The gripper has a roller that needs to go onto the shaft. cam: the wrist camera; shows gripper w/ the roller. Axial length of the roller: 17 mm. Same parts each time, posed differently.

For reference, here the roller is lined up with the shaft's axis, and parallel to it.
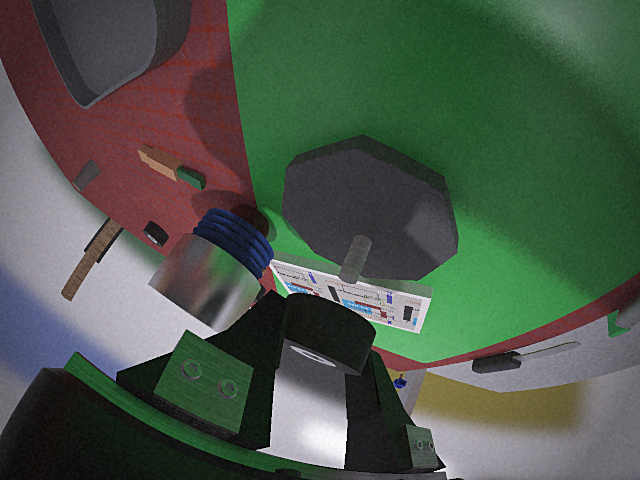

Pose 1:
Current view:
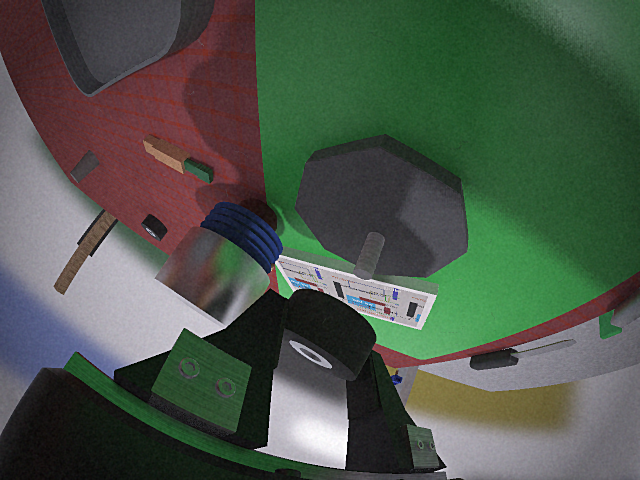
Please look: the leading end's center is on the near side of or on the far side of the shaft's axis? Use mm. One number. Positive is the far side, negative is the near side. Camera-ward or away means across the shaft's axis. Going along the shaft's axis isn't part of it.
0.6
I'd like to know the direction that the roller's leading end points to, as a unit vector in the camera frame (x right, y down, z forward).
[0.52, -0.66, 0.54]

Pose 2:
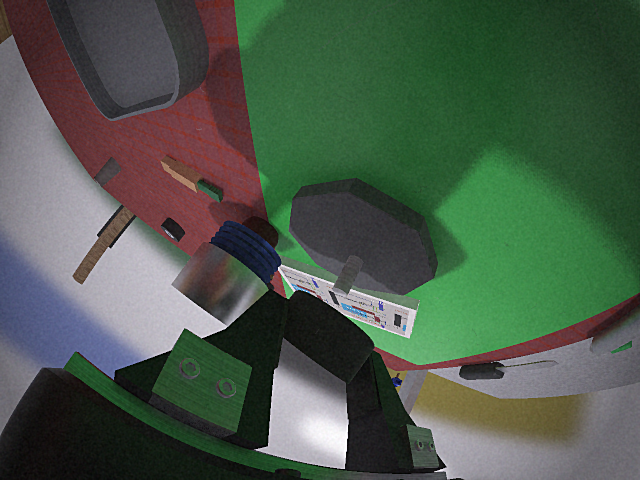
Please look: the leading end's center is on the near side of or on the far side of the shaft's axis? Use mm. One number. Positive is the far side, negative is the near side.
-24.9
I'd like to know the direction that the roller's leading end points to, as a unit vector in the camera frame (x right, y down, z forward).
[0.60, -0.72, 0.35]

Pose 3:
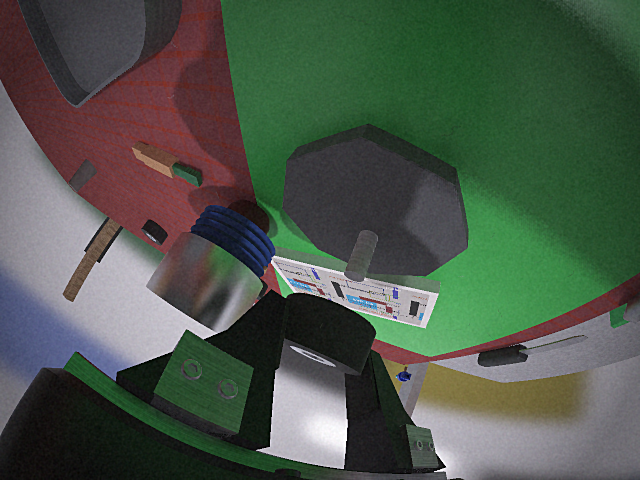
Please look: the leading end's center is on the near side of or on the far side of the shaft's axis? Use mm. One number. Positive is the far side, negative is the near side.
4.8
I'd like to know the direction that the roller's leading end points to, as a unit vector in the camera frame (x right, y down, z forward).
[0.40, -0.77, 0.49]
